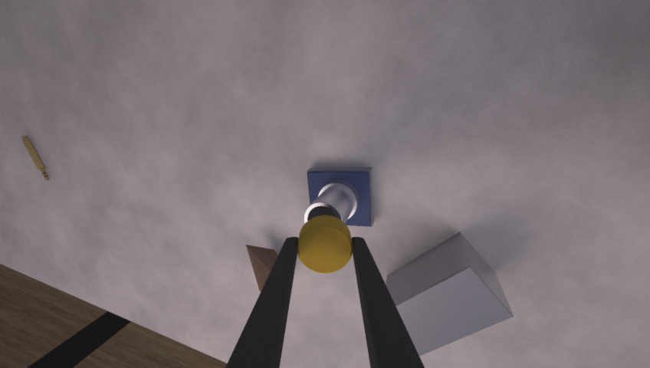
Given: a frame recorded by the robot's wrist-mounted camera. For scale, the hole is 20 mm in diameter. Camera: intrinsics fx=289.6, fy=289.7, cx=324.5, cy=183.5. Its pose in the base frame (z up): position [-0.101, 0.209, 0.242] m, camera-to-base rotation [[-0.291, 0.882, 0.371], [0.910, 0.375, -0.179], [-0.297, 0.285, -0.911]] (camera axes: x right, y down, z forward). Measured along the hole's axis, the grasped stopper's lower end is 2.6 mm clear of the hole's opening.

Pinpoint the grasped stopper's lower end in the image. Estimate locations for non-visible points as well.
(325, 221)
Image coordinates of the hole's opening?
(322, 221)
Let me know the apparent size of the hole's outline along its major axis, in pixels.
33 px
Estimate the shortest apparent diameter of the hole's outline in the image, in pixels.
28 px
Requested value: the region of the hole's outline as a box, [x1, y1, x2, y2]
[307, 206, 338, 236]
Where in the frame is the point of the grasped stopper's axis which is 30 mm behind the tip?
(325, 246)
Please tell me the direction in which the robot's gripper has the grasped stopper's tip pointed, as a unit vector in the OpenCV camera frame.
[0.00, -0.30, 0.95]
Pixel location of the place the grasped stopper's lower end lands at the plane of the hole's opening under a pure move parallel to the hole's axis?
(326, 219)
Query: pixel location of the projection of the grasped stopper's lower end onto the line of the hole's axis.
(321, 222)
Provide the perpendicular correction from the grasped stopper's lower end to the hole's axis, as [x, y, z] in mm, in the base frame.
[2.0, -1.7, 0.0]
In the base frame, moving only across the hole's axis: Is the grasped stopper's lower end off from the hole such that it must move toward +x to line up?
Yes
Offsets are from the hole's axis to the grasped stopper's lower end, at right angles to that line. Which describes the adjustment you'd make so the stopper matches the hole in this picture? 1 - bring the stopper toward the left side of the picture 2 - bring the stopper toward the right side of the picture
1
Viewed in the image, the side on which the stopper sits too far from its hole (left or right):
Right
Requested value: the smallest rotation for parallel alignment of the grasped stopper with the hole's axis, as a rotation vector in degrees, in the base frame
[16, 5, 0]
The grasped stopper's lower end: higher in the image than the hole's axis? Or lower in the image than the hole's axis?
Higher
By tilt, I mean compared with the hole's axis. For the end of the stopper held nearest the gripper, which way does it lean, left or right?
right
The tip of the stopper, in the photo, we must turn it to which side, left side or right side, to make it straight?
right
